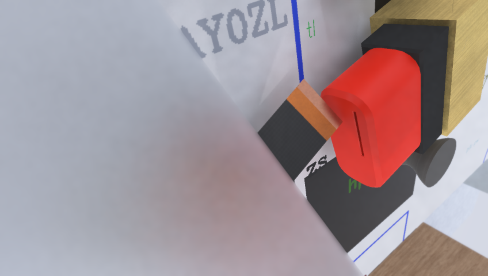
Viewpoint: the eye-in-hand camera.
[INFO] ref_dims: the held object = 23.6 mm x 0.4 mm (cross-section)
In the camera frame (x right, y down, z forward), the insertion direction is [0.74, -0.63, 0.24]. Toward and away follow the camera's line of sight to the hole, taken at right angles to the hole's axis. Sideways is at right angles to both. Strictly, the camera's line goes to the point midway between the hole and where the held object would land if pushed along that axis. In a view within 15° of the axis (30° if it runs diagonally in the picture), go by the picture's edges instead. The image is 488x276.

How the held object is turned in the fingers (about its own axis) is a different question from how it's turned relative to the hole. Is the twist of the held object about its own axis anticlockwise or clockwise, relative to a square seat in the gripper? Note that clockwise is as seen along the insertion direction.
clockwise
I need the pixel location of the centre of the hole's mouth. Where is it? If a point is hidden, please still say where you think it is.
[358, 135]
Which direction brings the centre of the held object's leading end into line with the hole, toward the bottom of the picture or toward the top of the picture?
down
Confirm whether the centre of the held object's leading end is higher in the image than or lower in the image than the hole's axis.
higher
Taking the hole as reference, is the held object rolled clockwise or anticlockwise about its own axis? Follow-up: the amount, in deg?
23° anticlockwise
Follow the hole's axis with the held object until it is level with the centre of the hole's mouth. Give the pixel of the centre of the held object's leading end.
[329, 96]
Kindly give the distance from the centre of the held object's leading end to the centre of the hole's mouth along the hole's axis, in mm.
2.9
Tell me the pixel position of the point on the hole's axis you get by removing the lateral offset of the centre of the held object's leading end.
[353, 140]
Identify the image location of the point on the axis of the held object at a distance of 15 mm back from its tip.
[298, 130]
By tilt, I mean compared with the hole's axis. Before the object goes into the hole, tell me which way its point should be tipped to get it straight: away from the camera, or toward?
Away
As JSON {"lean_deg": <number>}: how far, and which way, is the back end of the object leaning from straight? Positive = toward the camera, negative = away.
{"lean_deg": -10}
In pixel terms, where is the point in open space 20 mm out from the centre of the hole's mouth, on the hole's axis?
[323, 169]
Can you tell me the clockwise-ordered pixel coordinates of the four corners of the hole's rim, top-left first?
[352, 111], [355, 112], [363, 156], [361, 155]
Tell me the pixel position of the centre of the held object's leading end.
[323, 101]
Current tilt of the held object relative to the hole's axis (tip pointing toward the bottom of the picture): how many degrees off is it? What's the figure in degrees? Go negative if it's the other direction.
-7
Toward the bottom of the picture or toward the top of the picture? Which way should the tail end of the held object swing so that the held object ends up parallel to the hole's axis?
up
